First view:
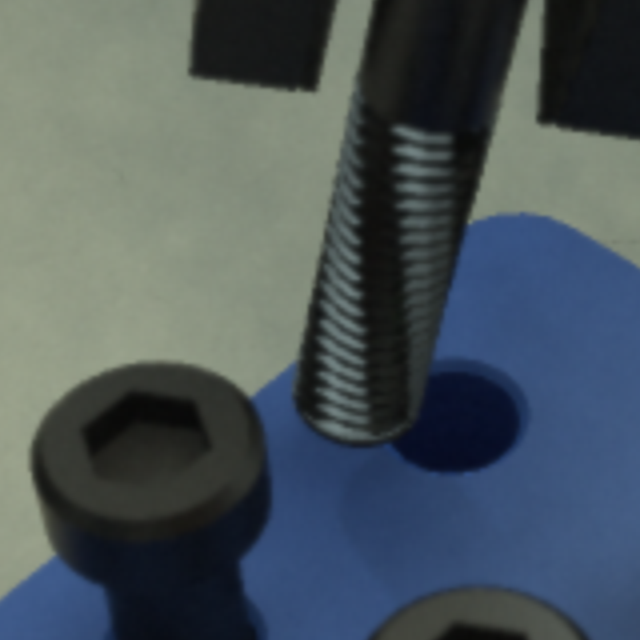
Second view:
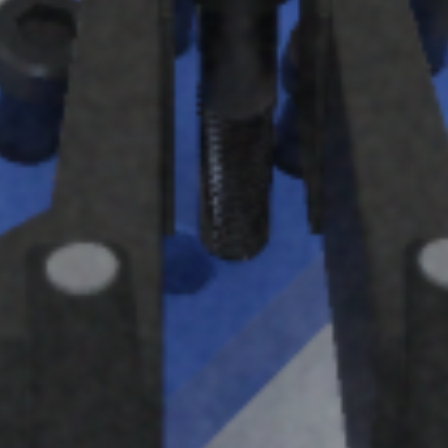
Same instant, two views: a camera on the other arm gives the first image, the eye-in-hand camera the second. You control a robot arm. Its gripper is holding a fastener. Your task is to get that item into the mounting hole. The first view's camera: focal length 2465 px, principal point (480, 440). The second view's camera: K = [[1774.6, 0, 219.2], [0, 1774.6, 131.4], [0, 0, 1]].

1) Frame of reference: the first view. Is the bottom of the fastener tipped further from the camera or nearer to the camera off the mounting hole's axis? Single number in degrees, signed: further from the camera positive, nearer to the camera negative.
1
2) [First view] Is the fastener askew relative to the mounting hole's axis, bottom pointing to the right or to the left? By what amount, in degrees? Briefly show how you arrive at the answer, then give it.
Bottom at (354, 401)
30 mm back along its center line: (443, 29)
If it were straight, that would be at (320, 20)
The difference has a component of 121.5 px to the right
At about 19.31 px/mm, that's 121.5 / 19.31 = 6.3 mm
Its top leans asin(6.3 / 30) = 12° that way, so its bottom points to the left
=> left, 12 degrees
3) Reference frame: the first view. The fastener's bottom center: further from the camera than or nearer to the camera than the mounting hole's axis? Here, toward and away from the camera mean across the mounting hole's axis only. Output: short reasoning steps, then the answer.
The first view: bottom at (354, 401), mounting hole at (452, 415)
The second view: bottom at (234, 234), mounting hole at (176, 259)
Let g be the gap along the axis, d the offset away from the first view's camera, and s the offset to the right in the first view
s ≈ -6.0 mm
In the first view it looks 1.1 mm out along the axis: 0.65 g + 0.76 d + 0.02 s = 1.1
In the second view it looks 4.8 mm out along the axis: 0.57 g - 0.77 d - 0.3 s = 4.8
Solving: g = 3.4 mm, d = -1.3 mm
=> nearer
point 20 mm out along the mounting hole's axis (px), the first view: (442, 184)
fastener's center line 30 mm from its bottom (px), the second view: (237, 62)
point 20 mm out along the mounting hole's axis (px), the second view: (214, 154)
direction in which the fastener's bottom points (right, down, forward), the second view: [0.00, 0.60, 0.80]
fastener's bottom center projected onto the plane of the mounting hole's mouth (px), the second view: (227, 251)
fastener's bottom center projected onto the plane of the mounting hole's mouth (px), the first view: (357, 438)
